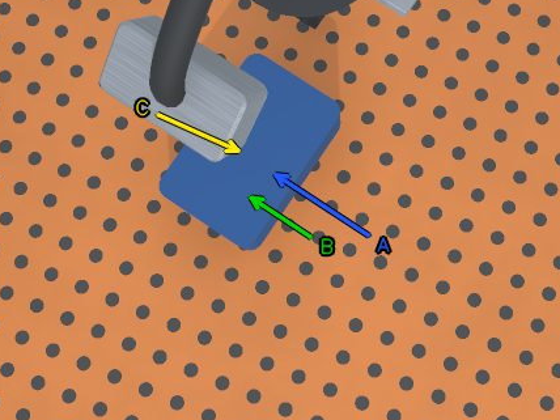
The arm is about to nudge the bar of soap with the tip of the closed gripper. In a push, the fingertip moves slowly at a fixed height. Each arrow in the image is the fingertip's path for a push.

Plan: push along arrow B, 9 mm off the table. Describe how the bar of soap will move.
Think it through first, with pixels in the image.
The push goes from [310, 236] to [251, 197].
In the image, it goes mostly left.
The center of mass is at [253, 153].
The push's line passes below the center of mass.
Pushing left, below the center of mass, turns it clockwise.
Answer: It slides, and turns clockwise by about 15° (seen from above).
